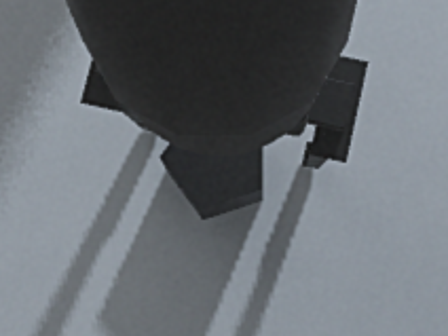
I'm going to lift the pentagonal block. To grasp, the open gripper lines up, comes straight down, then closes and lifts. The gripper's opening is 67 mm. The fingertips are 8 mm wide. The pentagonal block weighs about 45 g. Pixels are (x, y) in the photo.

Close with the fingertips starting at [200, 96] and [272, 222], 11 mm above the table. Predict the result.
It's held firmly, and lifts cleanly.
